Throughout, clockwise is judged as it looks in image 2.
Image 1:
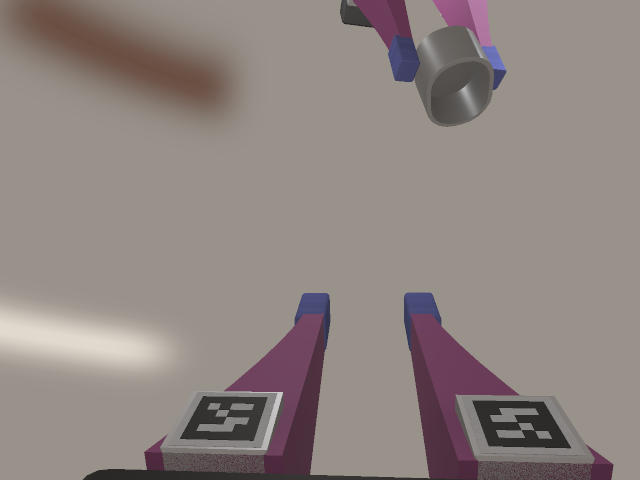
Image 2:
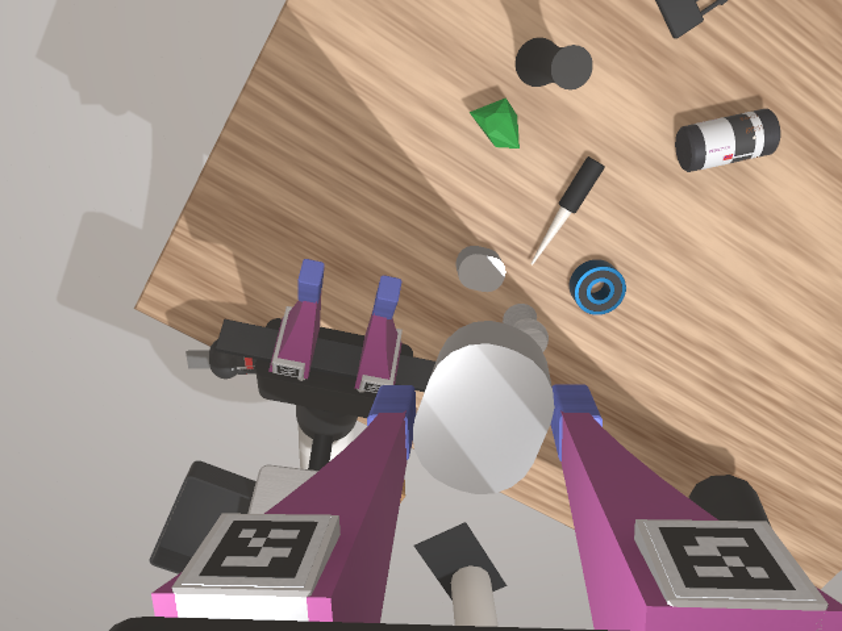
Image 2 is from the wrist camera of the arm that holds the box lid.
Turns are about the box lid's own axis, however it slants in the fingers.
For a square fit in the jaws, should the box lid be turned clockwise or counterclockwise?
counterclockwise
